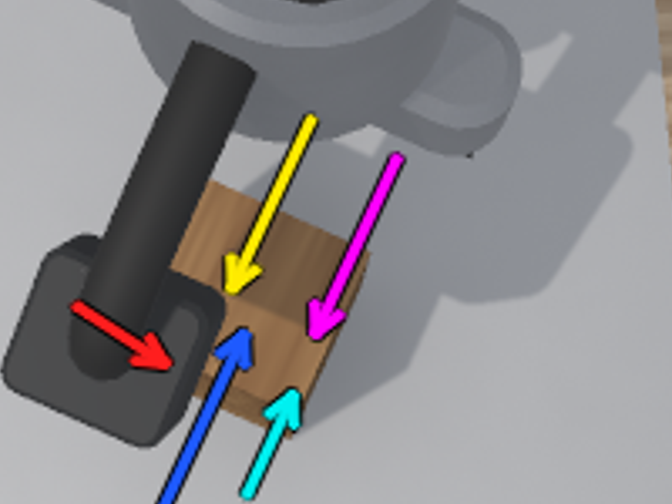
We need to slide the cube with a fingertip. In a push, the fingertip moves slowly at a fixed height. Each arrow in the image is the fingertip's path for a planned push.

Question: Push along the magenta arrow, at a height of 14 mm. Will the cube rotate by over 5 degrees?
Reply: Yes.
